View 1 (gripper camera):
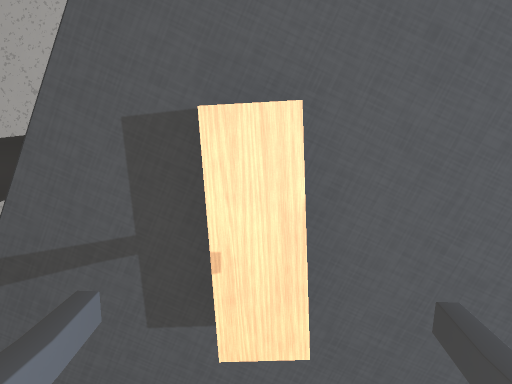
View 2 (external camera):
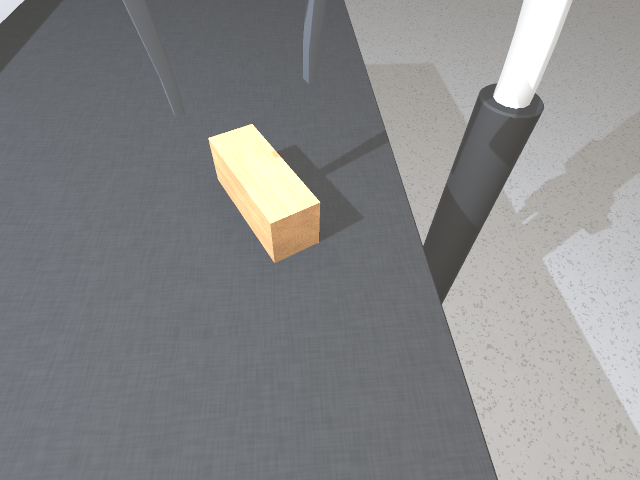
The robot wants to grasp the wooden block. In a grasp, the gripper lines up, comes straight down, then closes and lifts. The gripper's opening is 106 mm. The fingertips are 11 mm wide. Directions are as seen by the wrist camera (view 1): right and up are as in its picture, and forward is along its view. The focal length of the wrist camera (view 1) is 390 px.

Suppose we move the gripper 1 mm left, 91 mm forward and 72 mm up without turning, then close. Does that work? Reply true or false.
true

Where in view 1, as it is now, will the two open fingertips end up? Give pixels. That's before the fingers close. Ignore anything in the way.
(163, 129) and (356, 132)

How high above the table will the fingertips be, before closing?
37 mm

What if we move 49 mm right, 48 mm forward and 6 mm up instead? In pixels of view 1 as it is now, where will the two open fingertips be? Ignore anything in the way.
(253, 261) and (495, 268)

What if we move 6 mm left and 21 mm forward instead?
(105, 290) and (390, 299)

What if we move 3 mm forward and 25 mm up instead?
(104, 229) and (429, 238)

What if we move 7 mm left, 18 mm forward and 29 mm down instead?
(99, 371) and (391, 382)

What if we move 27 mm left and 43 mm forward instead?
(77, 277) and (323, 284)

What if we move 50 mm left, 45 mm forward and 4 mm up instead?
(28, 267) and (270, 275)
